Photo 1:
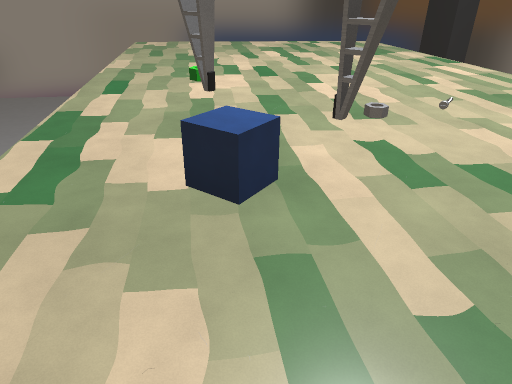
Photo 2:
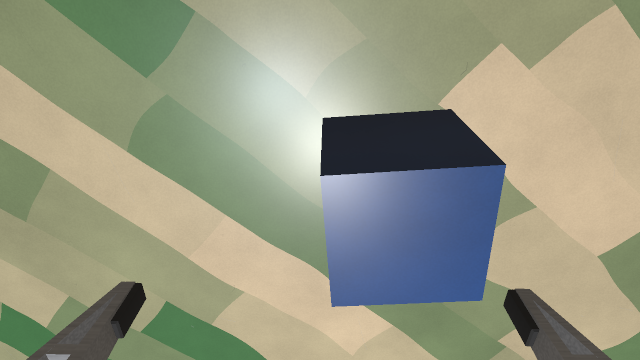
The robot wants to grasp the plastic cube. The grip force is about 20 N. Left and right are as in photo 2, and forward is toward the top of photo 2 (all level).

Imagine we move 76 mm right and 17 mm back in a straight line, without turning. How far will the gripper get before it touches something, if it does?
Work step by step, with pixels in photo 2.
Path of the gripper's tip: [323, 293] to [567, 336]
Height above the table: 67 mm to 67 mm
Nothing is in the way.
Answer: All the way
